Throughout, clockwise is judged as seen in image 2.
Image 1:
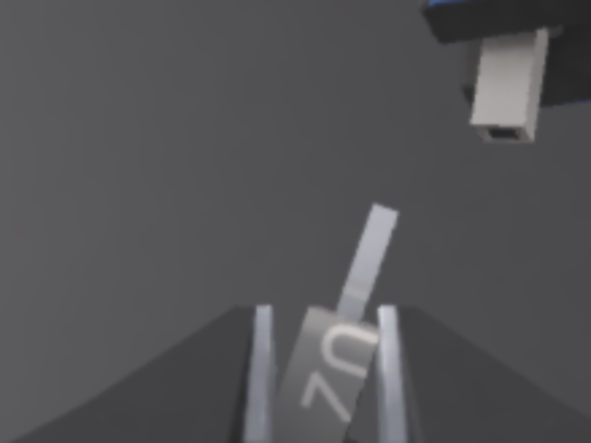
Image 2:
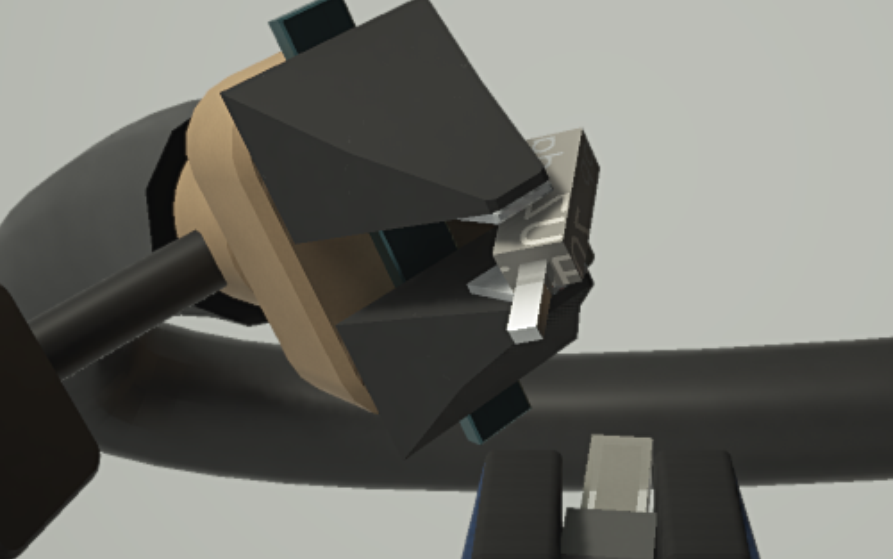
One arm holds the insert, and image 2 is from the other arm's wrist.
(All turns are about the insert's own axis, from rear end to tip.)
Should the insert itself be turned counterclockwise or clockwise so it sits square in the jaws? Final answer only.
Counterclockwise
